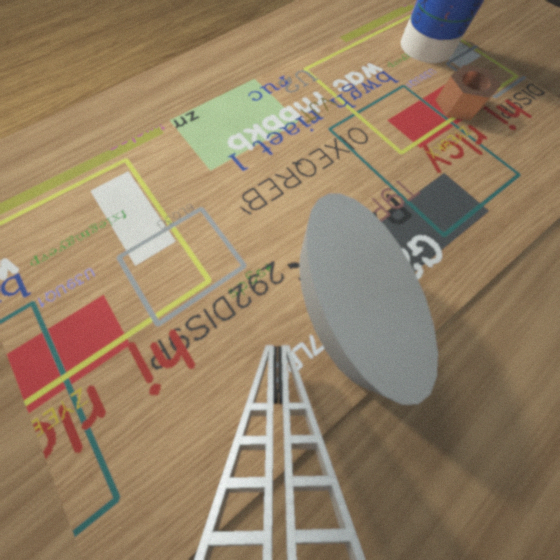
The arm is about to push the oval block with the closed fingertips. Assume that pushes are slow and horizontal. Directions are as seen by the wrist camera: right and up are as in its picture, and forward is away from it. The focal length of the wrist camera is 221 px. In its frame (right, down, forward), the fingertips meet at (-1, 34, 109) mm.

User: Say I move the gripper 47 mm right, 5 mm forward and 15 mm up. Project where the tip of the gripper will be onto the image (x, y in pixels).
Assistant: (368, 317)

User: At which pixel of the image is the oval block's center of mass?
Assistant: (353, 293)

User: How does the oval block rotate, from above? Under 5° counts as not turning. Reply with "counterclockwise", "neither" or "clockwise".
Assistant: counterclockwise

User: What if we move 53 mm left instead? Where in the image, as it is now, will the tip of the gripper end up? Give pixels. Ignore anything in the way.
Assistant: (170, 348)

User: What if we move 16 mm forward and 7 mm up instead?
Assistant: (277, 327)

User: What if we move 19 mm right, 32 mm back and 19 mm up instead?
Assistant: (330, 321)

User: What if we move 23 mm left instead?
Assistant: (230, 348)
